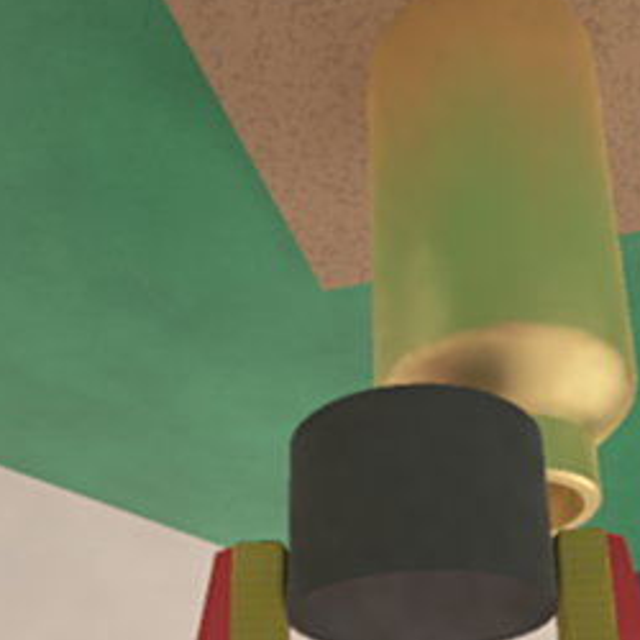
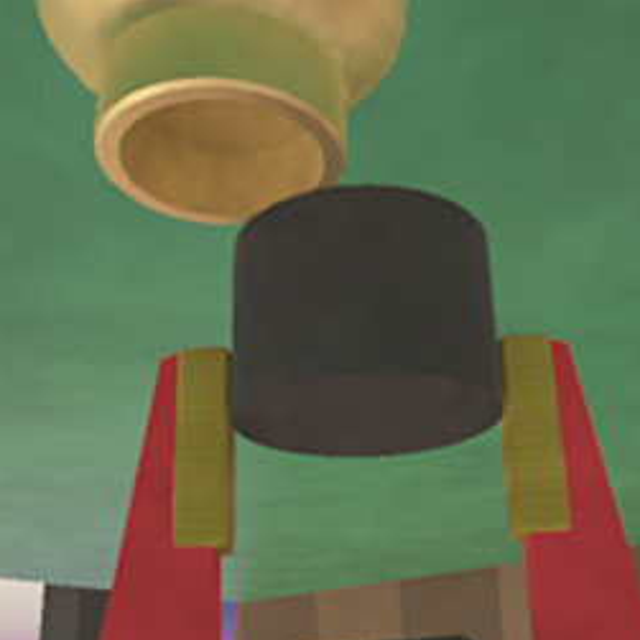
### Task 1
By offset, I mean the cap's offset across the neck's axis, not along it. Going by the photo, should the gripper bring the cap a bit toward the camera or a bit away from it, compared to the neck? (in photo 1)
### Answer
A bit away from the camera, 22.2 mm.
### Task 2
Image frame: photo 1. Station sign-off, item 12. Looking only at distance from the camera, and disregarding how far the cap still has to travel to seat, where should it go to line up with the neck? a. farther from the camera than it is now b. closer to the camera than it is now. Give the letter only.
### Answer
a
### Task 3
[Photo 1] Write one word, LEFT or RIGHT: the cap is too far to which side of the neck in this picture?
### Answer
LEFT
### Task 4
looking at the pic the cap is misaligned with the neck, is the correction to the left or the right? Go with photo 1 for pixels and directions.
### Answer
to the right
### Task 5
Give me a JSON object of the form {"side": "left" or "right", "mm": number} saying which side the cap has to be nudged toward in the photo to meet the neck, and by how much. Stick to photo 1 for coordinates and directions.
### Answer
{"side": "right", "mm": 13.4}
